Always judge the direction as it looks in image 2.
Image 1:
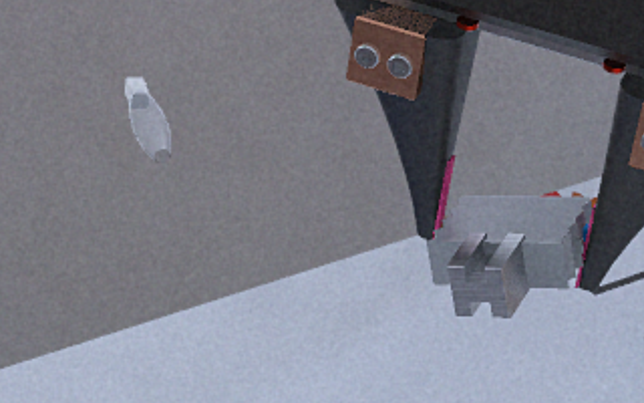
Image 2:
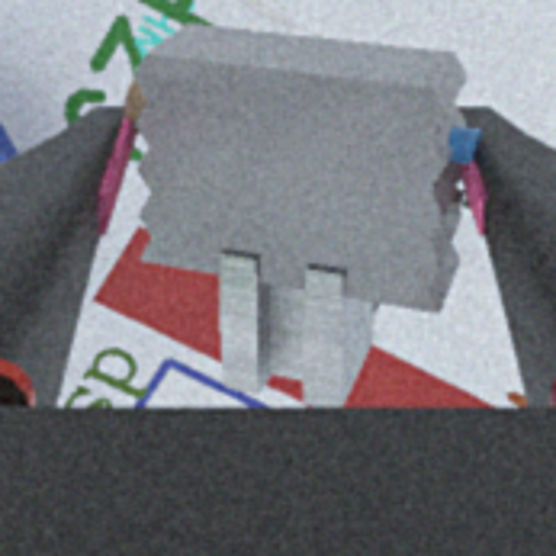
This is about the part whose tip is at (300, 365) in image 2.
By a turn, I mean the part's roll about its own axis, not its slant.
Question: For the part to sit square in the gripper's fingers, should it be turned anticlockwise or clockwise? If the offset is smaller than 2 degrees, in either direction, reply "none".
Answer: anticlockwise
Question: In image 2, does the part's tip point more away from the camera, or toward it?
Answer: away
